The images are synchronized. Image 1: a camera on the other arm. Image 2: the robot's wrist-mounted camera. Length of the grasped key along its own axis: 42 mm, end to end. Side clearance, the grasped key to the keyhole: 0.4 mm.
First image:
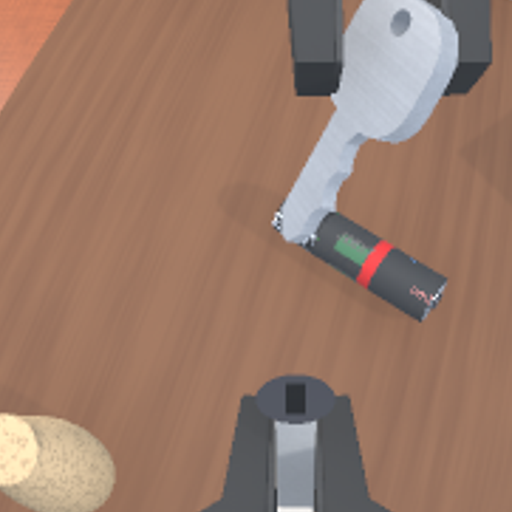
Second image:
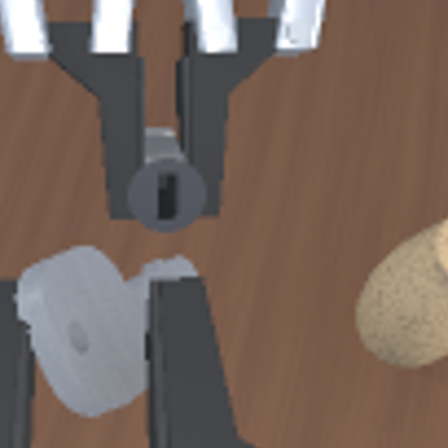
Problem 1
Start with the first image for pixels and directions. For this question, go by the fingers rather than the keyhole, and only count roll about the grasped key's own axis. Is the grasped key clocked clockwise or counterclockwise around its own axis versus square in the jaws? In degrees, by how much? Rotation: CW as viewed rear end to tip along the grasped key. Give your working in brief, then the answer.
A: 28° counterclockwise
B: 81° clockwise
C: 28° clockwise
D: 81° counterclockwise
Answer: Across its tip, its midline runs from (283, 237) to (297, 238)
Square in the fingers, that would run from (282, 234) to (298, 241)
So it's rolled about 28° counterclockwise
So: A
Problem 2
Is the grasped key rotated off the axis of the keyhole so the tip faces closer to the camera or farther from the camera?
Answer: Farther
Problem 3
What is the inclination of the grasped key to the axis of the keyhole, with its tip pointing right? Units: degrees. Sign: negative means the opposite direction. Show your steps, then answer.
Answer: Tip at (290, 237)
30 mm back along its center line: (382, 76)
If it were straight, that would be at (290, 51)
The difference has a component of 91.2 px right
At about 6.86 px/mm, that's 91.2 / 6.86 = 13.3 mm
Its rear end leans asin(13.3 / 30) = 26° that way, so its tip points left
So: -26
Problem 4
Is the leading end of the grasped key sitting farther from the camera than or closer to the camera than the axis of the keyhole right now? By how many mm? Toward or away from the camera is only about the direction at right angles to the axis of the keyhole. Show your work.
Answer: The first image: tip at (290, 237), keyhole at (295, 398)
The second image: tip at (186, 271), keyhole at (167, 195)
Let g be the gap along the axis, d the offset away from the first image's camera, and s the offset to the right in the first image
s ≈ -0.8 mm
In the first image it looks 25.5 mm out along the axis: 0.77 g + 0.64 d = 25.5
In the second image it looks 12.0 mm out along the axis: 0.27 g + 0.93 d - 0.25 s = 12.0
Solving: g = 29.7 mm, d = 4.1 mm
So: 4.1 mm farther
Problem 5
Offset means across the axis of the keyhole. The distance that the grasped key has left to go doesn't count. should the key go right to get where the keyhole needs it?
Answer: yes
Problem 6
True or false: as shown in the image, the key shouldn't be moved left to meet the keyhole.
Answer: True
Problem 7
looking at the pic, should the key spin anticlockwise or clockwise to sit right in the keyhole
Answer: clockwise
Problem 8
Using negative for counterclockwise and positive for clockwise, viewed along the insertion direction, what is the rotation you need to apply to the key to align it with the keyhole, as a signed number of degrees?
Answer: +29°
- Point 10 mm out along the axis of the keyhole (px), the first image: (295, 353)
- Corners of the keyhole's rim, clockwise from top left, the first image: (285, 383), (305, 383), (305, 414), (285, 414)
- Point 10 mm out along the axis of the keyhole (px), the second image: (171, 210)
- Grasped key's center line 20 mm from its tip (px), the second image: (131, 304)
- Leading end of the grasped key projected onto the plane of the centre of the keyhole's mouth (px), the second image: (171, 217)
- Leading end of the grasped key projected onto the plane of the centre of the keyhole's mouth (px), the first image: (291, 384)
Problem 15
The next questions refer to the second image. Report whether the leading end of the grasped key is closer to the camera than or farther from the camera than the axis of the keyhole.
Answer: Farther
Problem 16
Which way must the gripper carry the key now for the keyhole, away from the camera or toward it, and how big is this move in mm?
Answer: Toward the camera, 4.1 mm.
